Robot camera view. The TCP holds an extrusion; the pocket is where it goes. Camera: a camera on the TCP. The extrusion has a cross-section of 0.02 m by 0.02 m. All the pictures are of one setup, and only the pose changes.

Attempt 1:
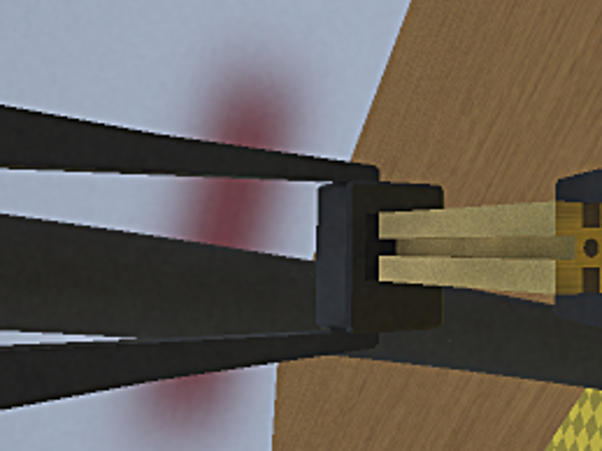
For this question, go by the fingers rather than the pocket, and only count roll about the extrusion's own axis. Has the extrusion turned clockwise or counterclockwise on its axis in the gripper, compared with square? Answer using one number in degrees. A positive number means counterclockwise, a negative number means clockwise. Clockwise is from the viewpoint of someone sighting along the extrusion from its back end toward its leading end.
0.0

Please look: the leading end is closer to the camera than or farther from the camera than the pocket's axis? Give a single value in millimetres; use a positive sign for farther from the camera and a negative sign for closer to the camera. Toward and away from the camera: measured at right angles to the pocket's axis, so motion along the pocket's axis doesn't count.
0.0

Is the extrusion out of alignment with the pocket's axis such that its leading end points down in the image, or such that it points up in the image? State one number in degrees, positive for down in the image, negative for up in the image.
0.0

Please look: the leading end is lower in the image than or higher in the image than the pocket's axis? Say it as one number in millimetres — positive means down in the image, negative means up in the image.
0.0

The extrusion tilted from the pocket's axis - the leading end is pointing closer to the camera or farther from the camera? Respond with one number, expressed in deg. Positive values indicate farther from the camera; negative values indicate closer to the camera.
0.0
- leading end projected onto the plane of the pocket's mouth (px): (396, 247)
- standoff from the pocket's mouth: 9.0 mm

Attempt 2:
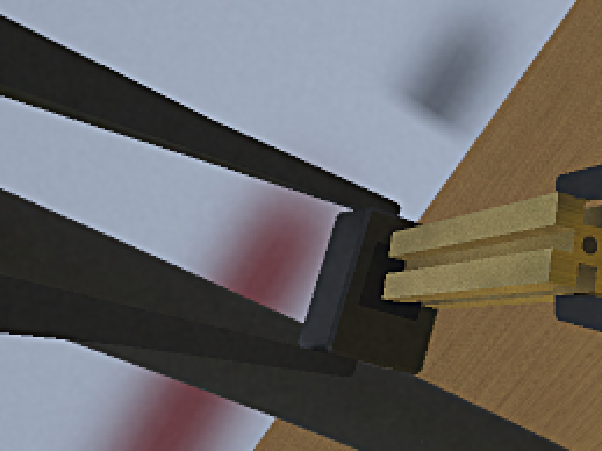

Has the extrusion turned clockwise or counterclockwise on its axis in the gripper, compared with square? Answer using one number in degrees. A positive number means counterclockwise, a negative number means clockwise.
-11.2

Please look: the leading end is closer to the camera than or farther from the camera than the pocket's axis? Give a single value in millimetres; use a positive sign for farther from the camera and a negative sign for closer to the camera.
1.0

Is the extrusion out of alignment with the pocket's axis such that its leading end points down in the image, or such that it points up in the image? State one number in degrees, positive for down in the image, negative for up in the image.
3.3

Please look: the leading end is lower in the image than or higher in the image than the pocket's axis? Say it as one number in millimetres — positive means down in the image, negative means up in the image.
-3.1

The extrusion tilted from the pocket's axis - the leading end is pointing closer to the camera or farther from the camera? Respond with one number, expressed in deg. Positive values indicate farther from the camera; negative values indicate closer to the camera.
1.3
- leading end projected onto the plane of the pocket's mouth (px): (400, 271)
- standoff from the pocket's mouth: 12.3 mm

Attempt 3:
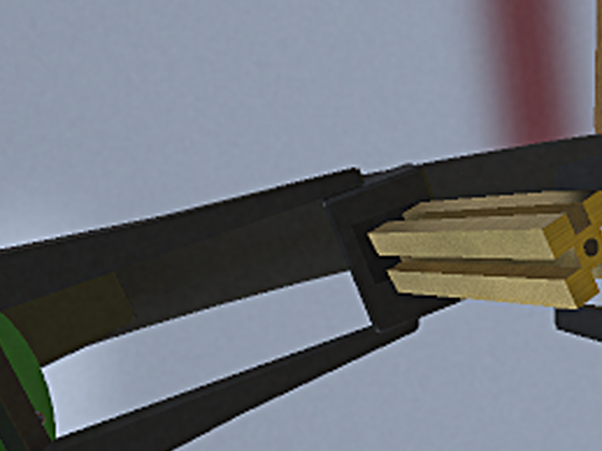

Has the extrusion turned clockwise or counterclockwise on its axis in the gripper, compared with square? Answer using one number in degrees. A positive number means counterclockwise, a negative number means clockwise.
29.4

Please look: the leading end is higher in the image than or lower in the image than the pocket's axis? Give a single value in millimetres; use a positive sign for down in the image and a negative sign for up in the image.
-1.2

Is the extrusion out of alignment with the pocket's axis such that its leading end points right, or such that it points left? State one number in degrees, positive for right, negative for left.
-20.6

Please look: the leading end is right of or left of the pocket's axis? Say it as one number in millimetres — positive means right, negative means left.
3.2

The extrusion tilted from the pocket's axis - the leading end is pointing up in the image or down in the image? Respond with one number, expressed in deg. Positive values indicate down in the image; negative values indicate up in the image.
7.1
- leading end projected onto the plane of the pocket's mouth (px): (404, 239)

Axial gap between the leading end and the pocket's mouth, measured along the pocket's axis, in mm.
Unclear from nearly end-on: about 1 to 29 mm. A look from the side would help.

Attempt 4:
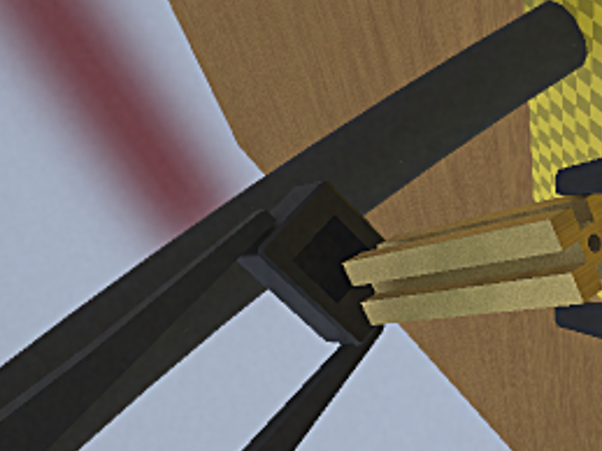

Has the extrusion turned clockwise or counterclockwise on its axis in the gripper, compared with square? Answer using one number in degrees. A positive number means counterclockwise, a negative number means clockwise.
24.3

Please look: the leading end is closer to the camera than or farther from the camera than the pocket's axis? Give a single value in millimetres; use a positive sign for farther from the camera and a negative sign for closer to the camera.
0.7

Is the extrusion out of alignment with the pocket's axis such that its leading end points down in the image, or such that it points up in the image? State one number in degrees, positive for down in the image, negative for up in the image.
5.1

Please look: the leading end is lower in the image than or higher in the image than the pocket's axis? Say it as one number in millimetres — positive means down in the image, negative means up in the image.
6.6

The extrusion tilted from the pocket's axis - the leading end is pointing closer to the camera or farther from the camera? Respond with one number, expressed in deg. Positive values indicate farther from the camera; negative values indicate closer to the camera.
-5.0
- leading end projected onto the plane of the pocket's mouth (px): (338, 279)
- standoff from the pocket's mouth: 31.6 mm

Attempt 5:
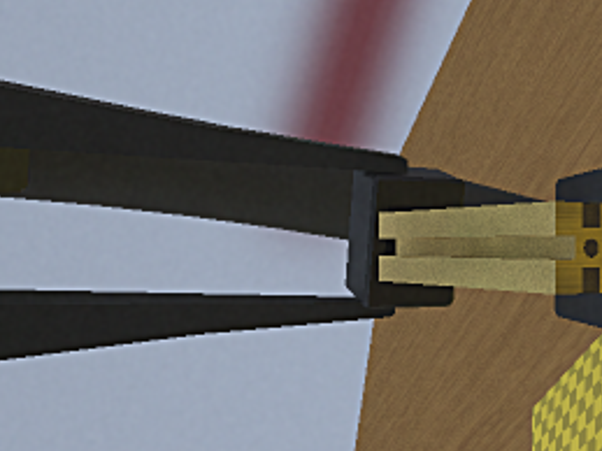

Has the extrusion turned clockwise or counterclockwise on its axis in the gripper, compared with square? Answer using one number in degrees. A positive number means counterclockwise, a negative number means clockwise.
0.0

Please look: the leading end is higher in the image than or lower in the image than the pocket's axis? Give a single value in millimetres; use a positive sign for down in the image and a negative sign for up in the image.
-6.0

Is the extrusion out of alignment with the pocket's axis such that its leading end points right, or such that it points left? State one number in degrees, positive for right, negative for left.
-9.5

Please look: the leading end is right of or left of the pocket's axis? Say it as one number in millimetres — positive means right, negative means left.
-12.8

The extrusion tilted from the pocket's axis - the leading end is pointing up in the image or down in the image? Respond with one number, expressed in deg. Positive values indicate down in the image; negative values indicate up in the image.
12.2
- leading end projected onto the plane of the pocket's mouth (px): (377, 223)
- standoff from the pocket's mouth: 33.6 mm

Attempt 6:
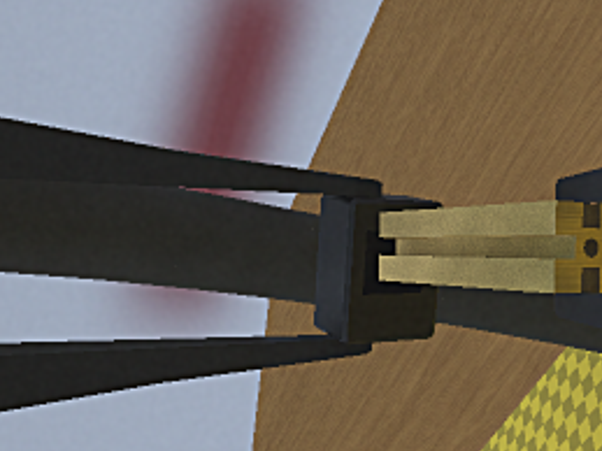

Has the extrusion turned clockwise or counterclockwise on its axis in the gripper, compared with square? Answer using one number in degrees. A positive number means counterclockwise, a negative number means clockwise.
-1.1

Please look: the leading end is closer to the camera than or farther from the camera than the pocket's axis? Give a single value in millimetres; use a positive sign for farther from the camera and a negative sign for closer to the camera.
-6.2

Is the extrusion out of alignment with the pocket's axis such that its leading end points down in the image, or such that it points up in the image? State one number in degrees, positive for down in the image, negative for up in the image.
7.3

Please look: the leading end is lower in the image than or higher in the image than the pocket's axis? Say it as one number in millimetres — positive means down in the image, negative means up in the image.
-6.0

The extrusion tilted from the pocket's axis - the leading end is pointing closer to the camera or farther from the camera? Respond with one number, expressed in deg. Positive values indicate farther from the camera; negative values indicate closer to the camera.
2.2
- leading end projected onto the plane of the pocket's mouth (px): (383, 239)
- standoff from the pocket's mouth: 18.2 mm

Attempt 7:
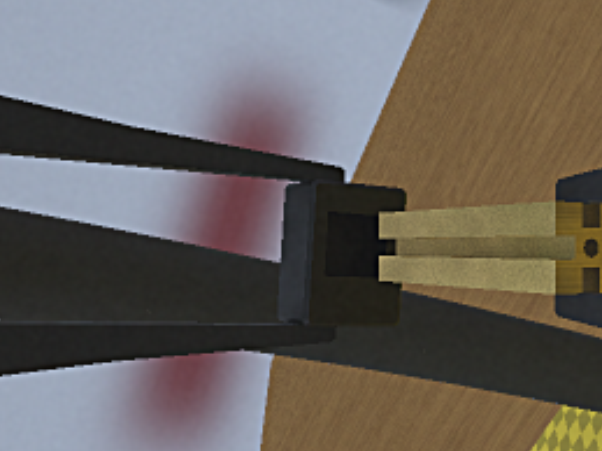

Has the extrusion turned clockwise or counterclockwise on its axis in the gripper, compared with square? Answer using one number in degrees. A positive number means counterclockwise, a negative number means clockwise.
0.0

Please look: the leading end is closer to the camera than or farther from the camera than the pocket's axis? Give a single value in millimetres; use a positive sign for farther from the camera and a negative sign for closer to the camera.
5.0

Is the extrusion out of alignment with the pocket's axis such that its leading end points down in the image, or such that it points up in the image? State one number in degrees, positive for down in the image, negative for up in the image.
0.0

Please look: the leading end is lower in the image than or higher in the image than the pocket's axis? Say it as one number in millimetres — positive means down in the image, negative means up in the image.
0.5

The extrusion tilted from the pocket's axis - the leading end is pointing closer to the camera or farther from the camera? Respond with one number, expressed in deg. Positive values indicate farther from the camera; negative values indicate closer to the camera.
0.0
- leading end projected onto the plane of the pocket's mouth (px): (371, 246)
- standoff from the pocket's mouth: 27.3 mm
